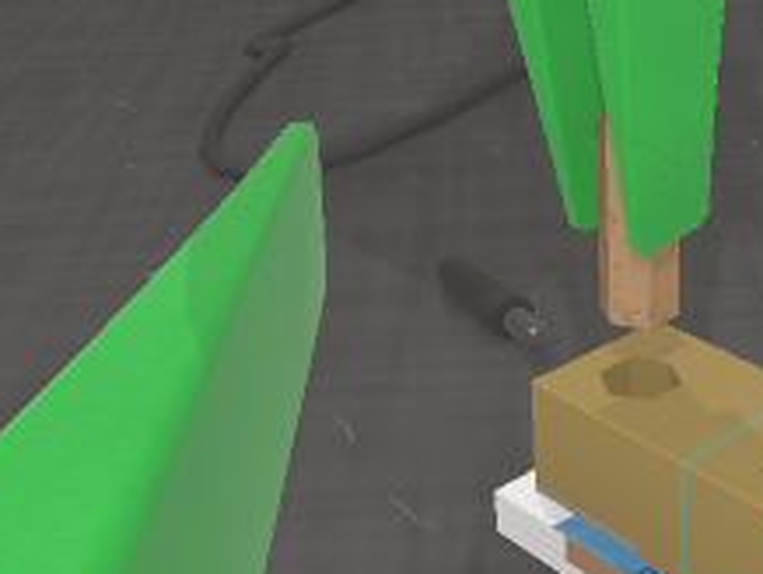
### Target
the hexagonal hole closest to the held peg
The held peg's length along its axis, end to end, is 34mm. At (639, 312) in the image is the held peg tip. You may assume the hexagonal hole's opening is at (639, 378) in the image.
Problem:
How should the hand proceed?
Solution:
It's lined up and straight, so slide it straight in.
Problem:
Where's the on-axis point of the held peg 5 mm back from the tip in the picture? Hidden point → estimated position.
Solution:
(638, 284)
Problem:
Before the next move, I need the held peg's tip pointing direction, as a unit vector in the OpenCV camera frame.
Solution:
[0.04, 0.93, 0.38]
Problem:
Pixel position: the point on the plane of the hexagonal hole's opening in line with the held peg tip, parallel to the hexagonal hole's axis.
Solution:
(640, 378)
